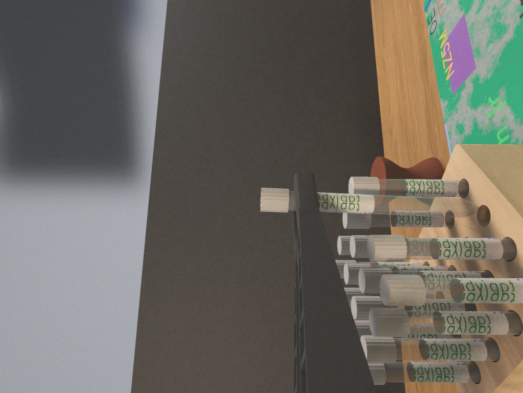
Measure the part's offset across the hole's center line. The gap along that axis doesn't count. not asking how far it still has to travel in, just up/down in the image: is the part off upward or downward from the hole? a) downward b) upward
b

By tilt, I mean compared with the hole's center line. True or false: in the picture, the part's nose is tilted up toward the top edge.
False

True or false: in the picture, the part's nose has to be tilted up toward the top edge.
True

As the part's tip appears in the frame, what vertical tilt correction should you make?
Tip tilted up

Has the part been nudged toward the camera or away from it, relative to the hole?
Away from it
